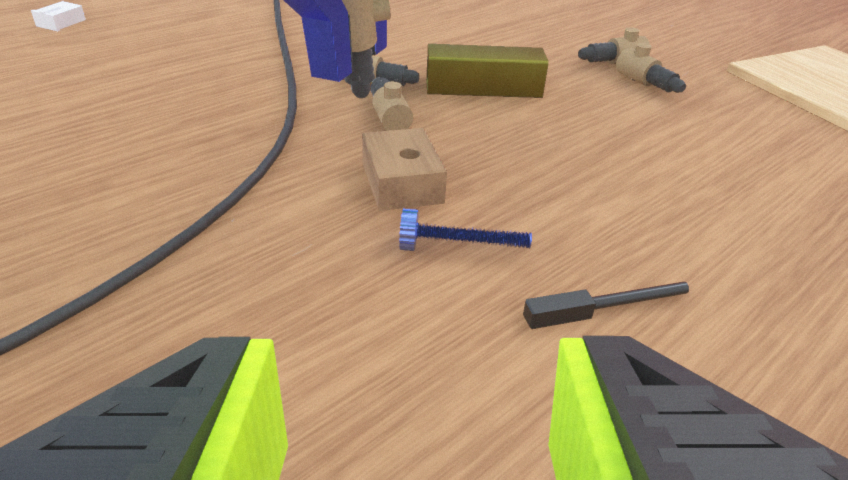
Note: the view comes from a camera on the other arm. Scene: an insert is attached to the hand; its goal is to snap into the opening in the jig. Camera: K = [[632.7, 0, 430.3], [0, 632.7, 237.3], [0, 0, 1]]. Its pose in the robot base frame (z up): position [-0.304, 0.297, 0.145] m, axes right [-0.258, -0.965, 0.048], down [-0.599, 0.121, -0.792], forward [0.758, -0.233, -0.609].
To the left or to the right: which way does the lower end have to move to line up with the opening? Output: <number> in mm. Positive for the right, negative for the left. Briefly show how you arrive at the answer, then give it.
Lower end at (361, 94), opening at (409, 153)
Gap along the axis ≈ 26.0 mm
Pushed straight in, it lands at (362, 158)
Its miss has a component of 46.7 px to the left
Scale that way ≈ 2.61 px/mm
Offset = 46.7 / 2.61 = 17.9 mm
Answer: 17.9

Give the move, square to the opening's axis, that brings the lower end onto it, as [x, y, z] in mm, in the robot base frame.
[0.3, -18.4, 0.0]

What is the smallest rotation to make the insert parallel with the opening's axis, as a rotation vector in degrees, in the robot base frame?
[6, 8, 0]

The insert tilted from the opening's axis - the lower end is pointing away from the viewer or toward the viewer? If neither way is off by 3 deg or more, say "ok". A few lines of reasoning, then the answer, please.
If it were straight, the insert would be seen about 65° from end-on
It's seen about 56° from end-on
Its back end leans 65 - 56 = 9° toward the viewer, so its lower end points away from the viewer
Answer: away

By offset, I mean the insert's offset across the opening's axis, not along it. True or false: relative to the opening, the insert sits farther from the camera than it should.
False

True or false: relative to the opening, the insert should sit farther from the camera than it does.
True

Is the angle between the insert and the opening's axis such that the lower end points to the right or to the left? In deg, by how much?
right, 5 deg

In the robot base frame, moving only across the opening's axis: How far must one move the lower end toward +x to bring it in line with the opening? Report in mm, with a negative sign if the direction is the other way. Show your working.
Move to the right ≈ 17.9 mm, along [-0.21, -0.98, 0.00]
Move away from the viewer ≈ 4.1 mm, along [0.98, -0.21, 0.00]
x: 17.9 × -0.21 + 4.1 × 0.98 = 0.3 mm
Answer: 0.3

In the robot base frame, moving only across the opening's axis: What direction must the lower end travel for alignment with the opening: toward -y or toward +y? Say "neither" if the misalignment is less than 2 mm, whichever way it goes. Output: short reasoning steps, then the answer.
Move to the right ≈ 17.9 mm, along [-0.21, -0.98, 0.00]
Move away from the viewer ≈ 4.1 mm, along [0.98, -0.21, 0.00]
y: 17.9 × -0.98 + 4.1 × -0.21 = -18.4 mm
Answer: -y

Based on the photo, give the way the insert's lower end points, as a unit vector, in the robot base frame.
[0.13, -0.11, -0.98]

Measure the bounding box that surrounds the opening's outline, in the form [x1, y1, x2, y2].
[399, 148, 419, 158]

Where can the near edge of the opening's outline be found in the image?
(409, 158)

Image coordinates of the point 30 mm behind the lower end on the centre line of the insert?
(352, 15)

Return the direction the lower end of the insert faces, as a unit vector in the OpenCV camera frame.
[0.02, 0.69, 0.73]
